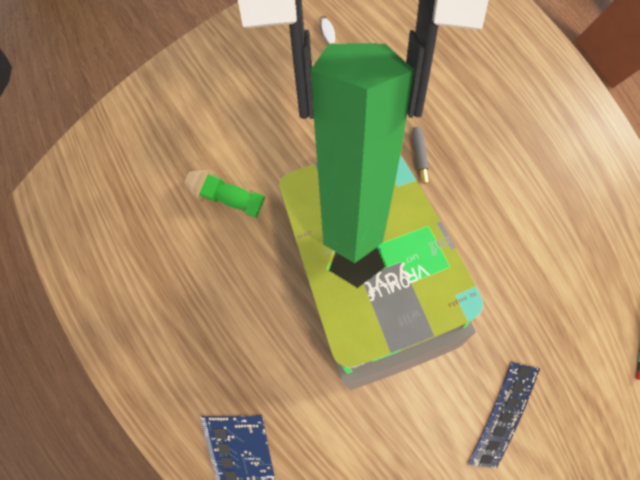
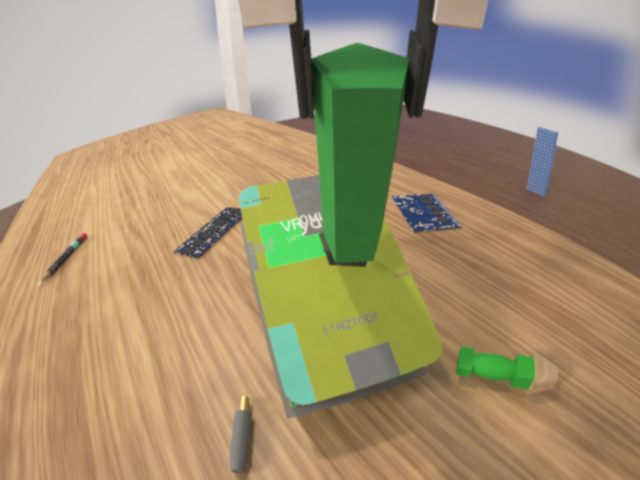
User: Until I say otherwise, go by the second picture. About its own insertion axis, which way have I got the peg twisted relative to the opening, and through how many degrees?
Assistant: Counterclockwise, through 1.8 degrees.

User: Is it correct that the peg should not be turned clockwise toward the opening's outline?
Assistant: No

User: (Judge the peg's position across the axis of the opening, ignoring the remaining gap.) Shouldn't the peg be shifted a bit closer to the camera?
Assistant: No

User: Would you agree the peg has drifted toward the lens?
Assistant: Yes

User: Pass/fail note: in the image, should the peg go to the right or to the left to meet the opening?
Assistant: To the left

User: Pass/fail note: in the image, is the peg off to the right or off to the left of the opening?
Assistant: Off to the right

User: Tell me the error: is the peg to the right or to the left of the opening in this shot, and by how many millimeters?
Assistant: To the right, 2.0 millimeters

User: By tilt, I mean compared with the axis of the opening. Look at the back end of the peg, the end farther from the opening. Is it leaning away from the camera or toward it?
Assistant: Toward it

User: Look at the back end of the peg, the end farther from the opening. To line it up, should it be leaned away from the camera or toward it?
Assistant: Away

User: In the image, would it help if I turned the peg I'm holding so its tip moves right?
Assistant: No

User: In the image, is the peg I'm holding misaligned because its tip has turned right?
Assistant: Yes

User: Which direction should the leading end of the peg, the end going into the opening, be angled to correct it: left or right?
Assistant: left
